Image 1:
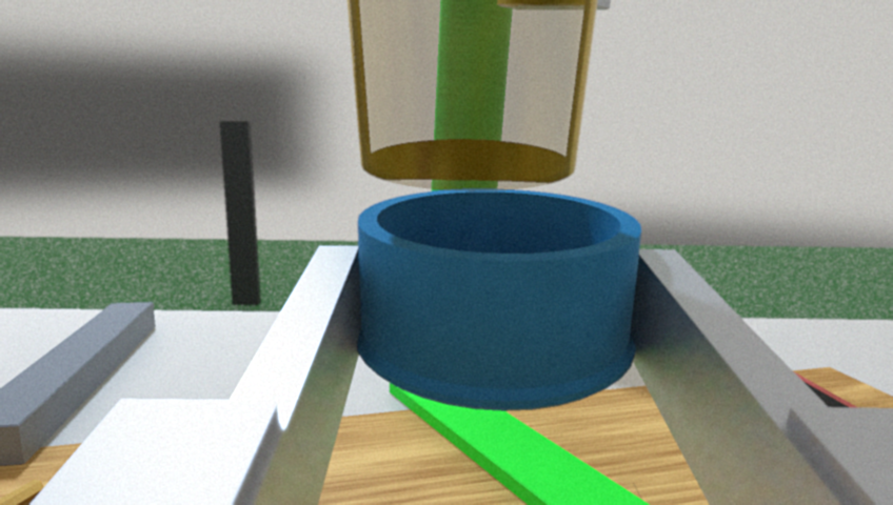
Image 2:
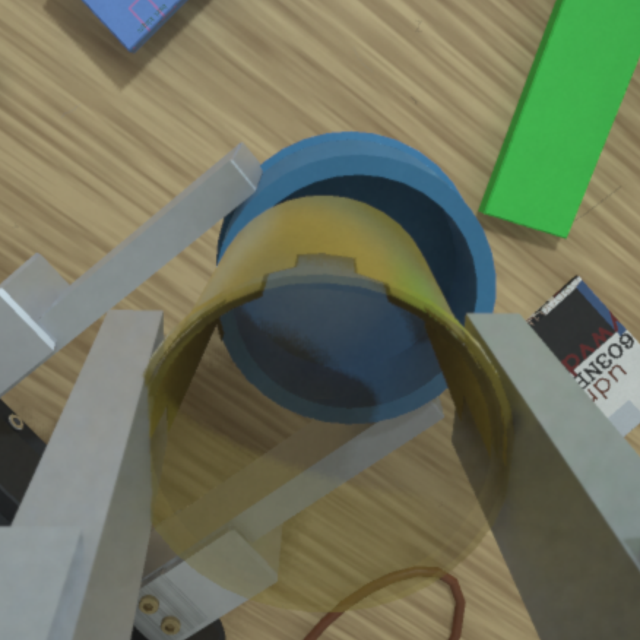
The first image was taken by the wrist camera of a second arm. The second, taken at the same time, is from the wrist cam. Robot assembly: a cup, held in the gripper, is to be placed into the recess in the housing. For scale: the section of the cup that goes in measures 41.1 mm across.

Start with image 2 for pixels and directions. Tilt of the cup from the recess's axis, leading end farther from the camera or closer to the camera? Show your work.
Leading end at (322, 303)
50 mm back along its center line: (318, 434)
If it were straight, that would be at (337, 421)
The difference has a component of 10.2 px farther from the camera
At about 6.86 px/mm, that's 10.2 / 6.86 = 1.5 mm
Its rear end leans asin(1.5 / 50) = 2° that way, so its leading end points closer to the camera
So: Closer
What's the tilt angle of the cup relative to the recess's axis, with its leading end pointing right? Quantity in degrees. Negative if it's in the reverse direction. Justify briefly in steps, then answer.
Leading end at (322, 303)
50 mm back along its center line: (318, 434)
If it were straight, that would be at (337, 421)
The difference has a component of 21.1 px left
At about 7.61 px/mm, that's 21.1 / 7.61 = 2.8 mm
Its rear end leans asin(2.8 / 50) = 3° that way, so its leading end points right
So: +3
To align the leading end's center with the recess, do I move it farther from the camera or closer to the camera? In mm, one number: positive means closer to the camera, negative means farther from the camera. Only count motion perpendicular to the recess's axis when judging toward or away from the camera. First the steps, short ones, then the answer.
Image 2: leading end at (322, 303), recess at (354, 297)
Image 1: leading end at (467, 162), recess at (497, 216)
Let g be the gap along the axis, d the offset away from image 2's camera, and s the offset to the right in image 2
s ≈ -6.4 mm
In image 2 it looks -0.4 mm out along the axis: 0.31 g + 0.95 d + 0.06 s = -0.4
In image 1 it looks 10.3 mm out along the axis: 0.97 g - 0.1 d + 0.23 s = 10.3
Solving: g = 11.7 mm, d = -3.8 mm
So: -3.8
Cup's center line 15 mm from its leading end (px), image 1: (469, 83)
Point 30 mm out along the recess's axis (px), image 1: (502, 64)
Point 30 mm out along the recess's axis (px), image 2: (367, 351)
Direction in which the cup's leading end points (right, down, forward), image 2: [0.07, -0.37, 0.93]
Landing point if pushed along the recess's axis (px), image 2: (319, 285)
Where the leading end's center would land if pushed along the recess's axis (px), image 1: (466, 221)
